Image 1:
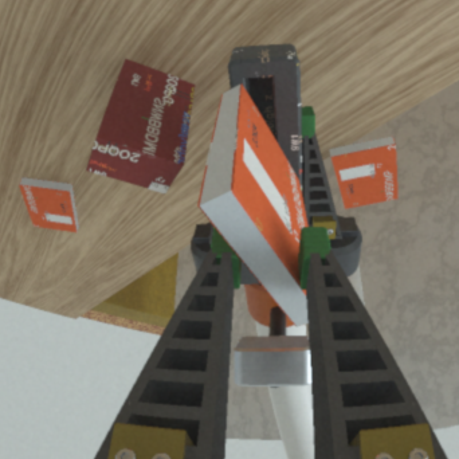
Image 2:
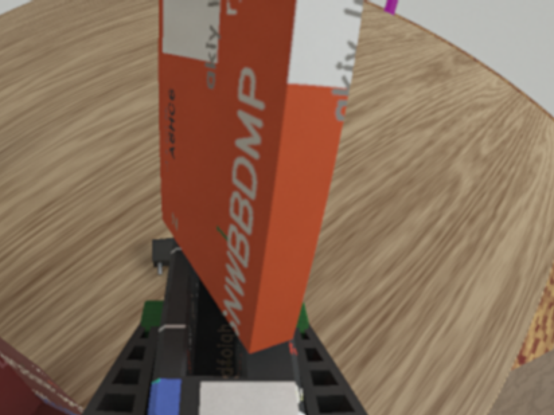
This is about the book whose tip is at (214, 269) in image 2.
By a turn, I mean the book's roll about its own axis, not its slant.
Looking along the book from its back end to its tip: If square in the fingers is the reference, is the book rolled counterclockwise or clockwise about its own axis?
Counterclockwise

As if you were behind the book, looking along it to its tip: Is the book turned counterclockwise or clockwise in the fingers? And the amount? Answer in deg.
29° counterclockwise

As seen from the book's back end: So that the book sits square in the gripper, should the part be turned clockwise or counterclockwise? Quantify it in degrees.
29° clockwise

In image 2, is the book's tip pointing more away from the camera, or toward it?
Away

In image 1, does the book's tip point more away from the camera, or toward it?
Away
